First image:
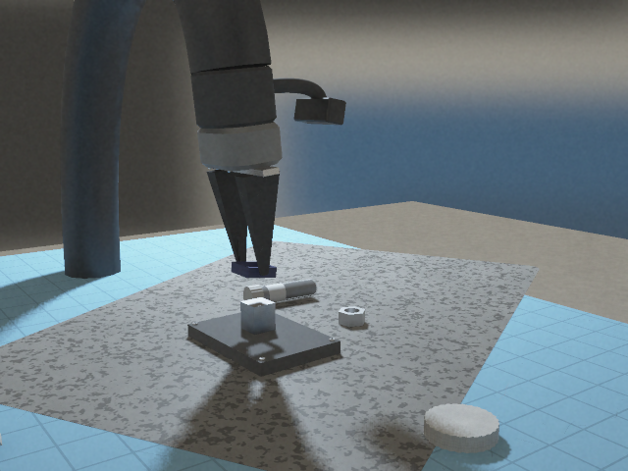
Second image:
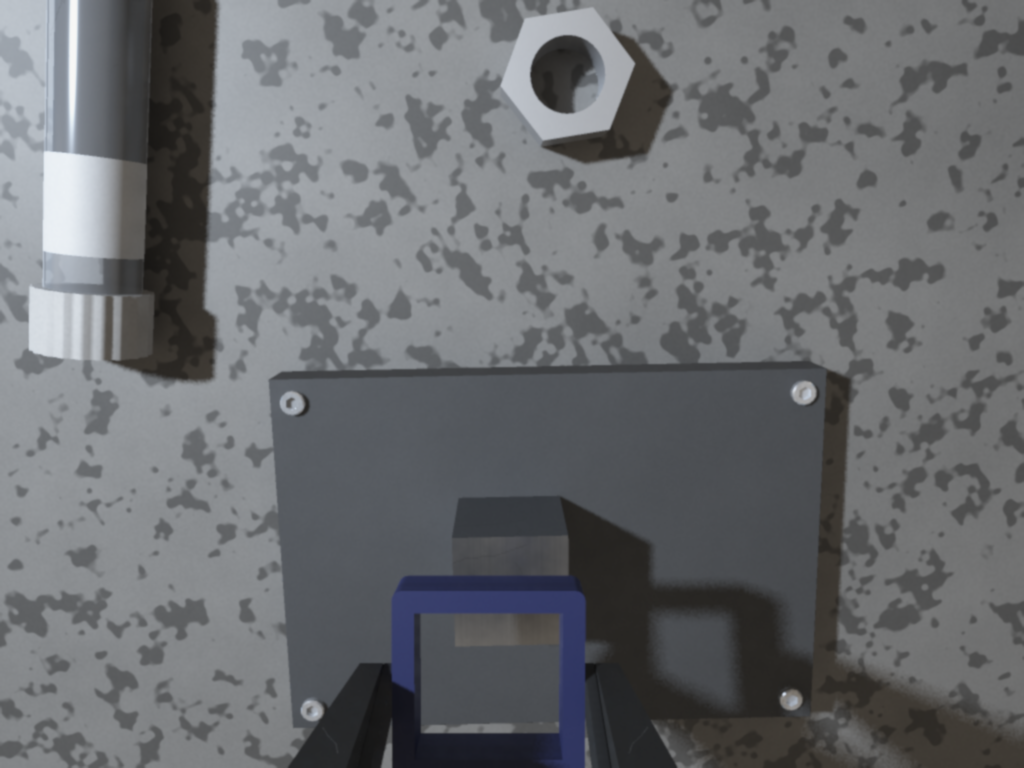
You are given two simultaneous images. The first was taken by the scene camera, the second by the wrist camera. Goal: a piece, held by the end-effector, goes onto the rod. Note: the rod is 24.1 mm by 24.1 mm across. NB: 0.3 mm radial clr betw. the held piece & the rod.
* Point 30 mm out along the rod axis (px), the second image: (512, 663)
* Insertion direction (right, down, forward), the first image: [0.00, 0.98, 0.20]
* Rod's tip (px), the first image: (257, 302)
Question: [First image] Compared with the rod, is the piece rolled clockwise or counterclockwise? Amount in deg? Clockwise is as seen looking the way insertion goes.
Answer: Clockwise, 1.1 deg
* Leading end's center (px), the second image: (490, 664)
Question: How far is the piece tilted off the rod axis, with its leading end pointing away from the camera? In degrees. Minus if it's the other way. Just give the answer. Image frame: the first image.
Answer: -4.7
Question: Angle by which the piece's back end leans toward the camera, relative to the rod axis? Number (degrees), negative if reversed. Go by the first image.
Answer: -4.7
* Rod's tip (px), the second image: (511, 591)
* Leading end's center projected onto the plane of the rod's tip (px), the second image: (492, 600)
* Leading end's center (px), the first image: (253, 274)
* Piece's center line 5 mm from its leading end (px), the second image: (489, 675)
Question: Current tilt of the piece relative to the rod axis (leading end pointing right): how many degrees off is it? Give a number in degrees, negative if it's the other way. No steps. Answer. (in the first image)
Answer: -6.4
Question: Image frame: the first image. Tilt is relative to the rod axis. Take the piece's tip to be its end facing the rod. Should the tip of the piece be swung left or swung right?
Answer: It should be swung right.
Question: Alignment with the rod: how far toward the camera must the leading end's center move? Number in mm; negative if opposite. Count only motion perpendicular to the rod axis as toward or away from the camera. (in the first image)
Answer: +2.4
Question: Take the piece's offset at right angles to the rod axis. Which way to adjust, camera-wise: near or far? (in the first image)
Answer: Near.
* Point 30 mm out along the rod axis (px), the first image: (257, 271)
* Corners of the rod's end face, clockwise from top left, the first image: (240, 301), (261, 297), (275, 302), (254, 307)
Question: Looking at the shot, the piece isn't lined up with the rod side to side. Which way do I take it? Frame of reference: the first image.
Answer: Right
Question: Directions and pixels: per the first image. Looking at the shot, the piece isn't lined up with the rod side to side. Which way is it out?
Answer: Left
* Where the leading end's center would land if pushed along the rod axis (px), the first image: (253, 301)
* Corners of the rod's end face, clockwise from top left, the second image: (451, 538), (568, 535), (569, 644), (455, 646)
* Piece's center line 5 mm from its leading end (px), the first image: (253, 269)
